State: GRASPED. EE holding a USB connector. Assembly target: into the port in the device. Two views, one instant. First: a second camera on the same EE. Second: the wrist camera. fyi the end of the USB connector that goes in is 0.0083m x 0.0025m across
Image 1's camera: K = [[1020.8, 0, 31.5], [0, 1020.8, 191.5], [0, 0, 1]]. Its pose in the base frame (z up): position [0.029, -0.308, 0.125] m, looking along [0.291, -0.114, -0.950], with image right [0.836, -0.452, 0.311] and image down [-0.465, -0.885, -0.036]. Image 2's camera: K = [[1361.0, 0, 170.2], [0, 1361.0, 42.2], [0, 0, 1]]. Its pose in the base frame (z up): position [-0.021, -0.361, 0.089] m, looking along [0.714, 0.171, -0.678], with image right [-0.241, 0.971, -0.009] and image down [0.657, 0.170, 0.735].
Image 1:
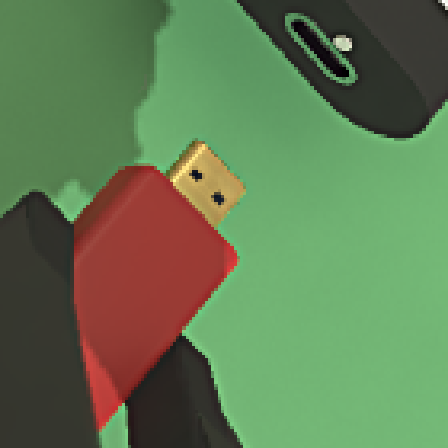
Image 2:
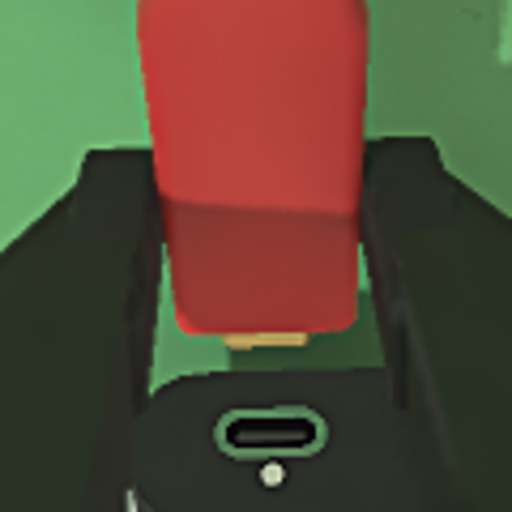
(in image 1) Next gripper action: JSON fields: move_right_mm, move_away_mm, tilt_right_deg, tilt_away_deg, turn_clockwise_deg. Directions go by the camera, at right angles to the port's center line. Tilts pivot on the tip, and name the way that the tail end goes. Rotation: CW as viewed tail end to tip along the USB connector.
{"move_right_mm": 0.0, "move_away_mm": -0.1, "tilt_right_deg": 0, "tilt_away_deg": 0, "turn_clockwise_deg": 0}
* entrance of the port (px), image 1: [320, 48]
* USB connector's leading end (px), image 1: [220, 165]
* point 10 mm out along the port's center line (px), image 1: [267, 110]
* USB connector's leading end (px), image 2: [266, 335]
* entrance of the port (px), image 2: [270, 433]
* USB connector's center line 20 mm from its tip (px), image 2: [260, 203]
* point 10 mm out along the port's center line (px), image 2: [268, 383]
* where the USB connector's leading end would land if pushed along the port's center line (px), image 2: [270, 431]
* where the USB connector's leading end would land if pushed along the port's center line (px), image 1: [319, 49]
